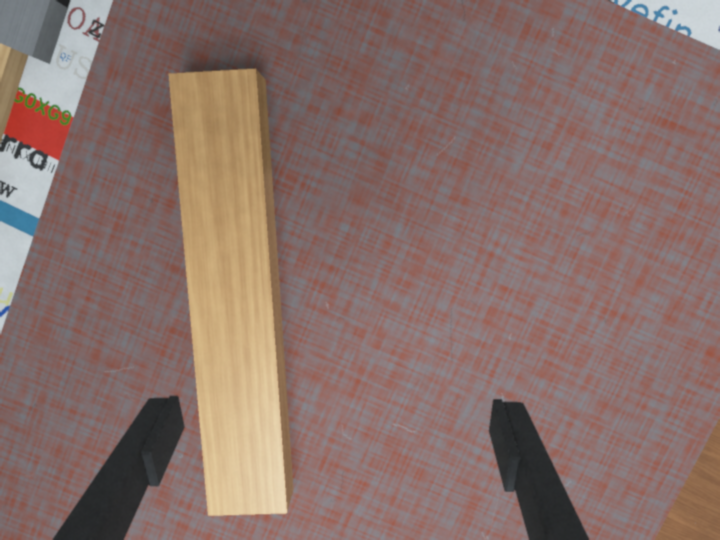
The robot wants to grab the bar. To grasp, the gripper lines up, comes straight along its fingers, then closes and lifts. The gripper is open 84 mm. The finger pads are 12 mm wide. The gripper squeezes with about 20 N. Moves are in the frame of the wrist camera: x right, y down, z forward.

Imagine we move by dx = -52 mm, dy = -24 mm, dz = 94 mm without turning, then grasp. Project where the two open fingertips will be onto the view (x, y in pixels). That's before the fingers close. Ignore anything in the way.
[135, 303] and [322, 304]

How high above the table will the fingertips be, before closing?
16 mm

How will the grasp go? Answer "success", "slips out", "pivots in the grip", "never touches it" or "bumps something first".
success

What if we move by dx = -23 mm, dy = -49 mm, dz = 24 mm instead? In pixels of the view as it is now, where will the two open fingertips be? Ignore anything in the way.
[135, 237] and [399, 238]

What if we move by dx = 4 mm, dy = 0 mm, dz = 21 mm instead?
[217, 393] and [487, 396]

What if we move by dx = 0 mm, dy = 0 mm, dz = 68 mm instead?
[238, 366] and [448, 368]
